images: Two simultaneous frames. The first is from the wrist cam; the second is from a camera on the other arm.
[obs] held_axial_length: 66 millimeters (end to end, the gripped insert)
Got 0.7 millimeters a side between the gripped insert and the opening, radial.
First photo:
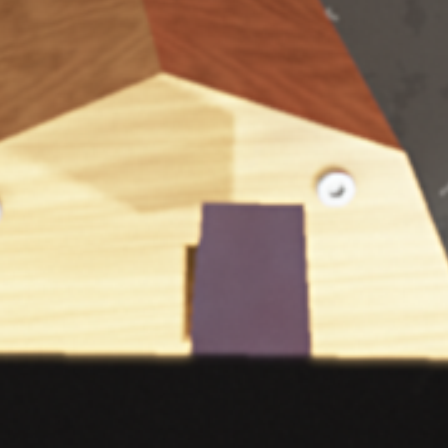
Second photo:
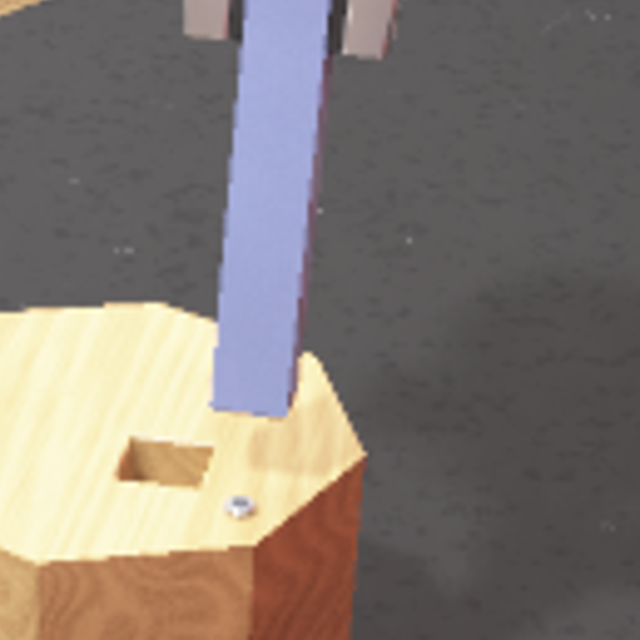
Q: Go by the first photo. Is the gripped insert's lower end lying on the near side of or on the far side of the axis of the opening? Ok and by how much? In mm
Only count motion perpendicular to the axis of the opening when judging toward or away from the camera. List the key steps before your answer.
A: The first photo: tip at [252, 245], opening at [238, 289]
The second photo: tip at [253, 403], opening at [165, 461]
Let g be the gap along the axis, d the offset away from the first photo's camera, and s the offset to the right in the first photo
s ≈ 2.8 mm
In the first photo it looks -3.9 mm out along the axis: 0.55 g + 0.83 d - 0.01 s = -3.9
In the second photo it looks 8.3 mm out along the axis: 0.86 g - 0.05 d - 0.51 s = 8.3
Solving: g = 10.6 mm, d = -11.7 mm
So: near side, 11.7 mm
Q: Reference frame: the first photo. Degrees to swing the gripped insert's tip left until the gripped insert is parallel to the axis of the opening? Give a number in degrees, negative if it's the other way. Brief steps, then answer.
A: Tip at [252, 245]
10 mm back along its center line: [251, 296]
If it were straight, that would be at [269, 297]
The difference has a component of 16.5 px left
At about 10.25 px/mm, that's 16.5 / 10.25 = 1.6 mm
Its back end leans asin(1.6 / 10) = 9° that way, so its tip points right
So: 9
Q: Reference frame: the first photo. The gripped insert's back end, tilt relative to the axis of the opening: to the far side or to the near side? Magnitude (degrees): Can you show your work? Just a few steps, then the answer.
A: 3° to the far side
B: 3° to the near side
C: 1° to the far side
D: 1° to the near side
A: Tip at [252, 245]
10 mm back along its center line: [251, 296]
If it were straight, that would be at [269, 297]
The difference has a component of 5.5 px to the near side
At about 8.59 px/mm, that's 5.5 / 8.59 = 0.6 mm
Its back end leans asin(0.6 / 10) = 3° that way, so its tip points to the far side
So: B
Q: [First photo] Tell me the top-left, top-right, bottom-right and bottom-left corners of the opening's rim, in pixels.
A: [185, 246], [293, 238], [289, 330], [184, 339]
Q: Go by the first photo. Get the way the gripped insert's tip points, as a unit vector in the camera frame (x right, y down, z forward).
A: [-0.03, -0.35, 0.93]
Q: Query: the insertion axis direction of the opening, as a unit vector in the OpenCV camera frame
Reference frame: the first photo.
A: [-0.21, -0.37, 0.91]
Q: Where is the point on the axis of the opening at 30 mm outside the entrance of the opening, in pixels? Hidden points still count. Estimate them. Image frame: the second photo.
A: [171, 269]
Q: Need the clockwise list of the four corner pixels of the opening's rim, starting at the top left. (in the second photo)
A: [132, 434], [215, 445], [199, 488], [113, 477]
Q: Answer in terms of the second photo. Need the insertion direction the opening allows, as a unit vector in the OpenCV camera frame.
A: [-0.03, 0.84, 0.55]
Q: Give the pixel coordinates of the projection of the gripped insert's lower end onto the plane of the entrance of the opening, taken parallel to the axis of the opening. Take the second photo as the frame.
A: [249, 470]
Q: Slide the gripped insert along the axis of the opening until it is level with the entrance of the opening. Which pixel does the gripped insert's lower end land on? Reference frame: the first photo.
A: [236, 195]
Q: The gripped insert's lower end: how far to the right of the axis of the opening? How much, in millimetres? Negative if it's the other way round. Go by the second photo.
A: 11.9
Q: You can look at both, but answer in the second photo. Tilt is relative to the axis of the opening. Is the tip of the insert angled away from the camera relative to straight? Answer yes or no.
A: no
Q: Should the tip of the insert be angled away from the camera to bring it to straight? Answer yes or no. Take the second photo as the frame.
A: yes
